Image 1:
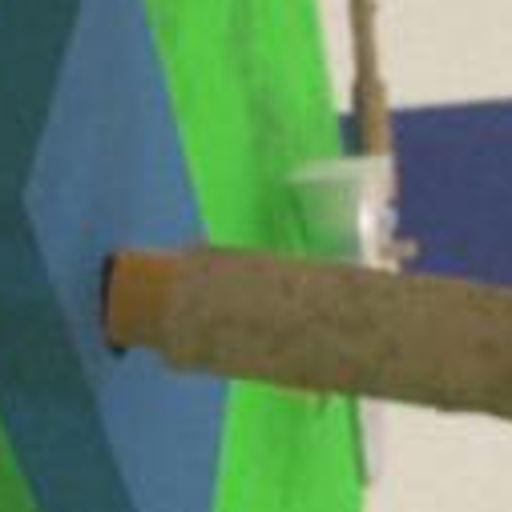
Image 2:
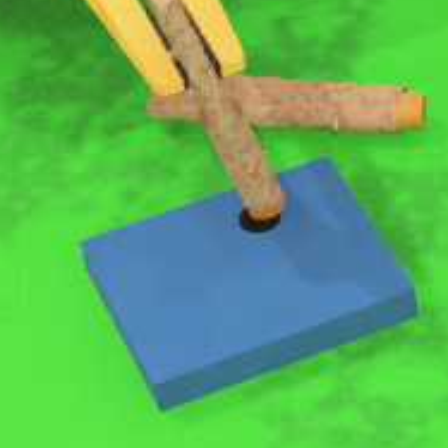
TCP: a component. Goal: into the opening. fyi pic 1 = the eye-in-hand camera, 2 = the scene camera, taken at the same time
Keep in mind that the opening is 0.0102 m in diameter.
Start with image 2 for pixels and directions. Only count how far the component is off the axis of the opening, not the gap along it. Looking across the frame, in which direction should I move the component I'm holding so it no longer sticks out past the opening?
To the left.

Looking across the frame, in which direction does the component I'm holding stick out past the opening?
To the right.

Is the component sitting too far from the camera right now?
Yes

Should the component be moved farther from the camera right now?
No

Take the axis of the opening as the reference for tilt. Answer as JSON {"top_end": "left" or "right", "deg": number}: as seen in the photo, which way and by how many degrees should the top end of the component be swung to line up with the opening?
{"top_end": "right", "deg": 14}

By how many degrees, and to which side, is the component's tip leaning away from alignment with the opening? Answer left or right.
14 degrees, right
